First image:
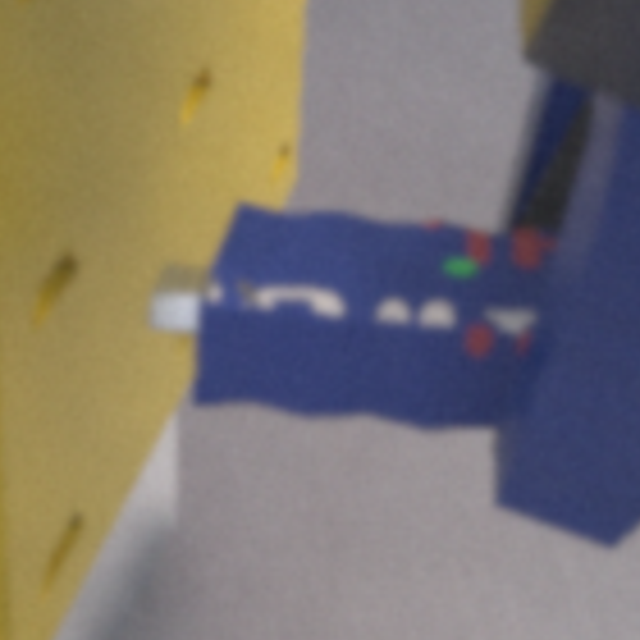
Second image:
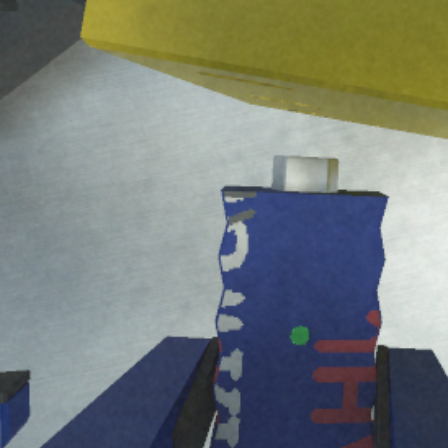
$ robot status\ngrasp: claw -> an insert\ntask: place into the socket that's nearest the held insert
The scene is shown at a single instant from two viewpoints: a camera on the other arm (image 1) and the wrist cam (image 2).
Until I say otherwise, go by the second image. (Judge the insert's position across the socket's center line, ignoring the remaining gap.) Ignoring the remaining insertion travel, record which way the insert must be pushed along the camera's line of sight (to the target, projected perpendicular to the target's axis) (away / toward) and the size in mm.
Toward, 1.3 mm

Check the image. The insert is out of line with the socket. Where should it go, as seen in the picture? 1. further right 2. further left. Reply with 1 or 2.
2

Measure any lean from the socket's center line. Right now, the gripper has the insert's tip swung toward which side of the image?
Left

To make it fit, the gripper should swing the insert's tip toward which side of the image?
Right
